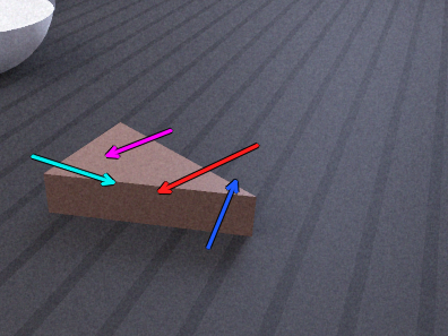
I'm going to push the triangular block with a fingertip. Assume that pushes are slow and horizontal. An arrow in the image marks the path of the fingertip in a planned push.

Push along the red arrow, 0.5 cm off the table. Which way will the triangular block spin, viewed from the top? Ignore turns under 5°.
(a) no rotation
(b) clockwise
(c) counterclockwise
b
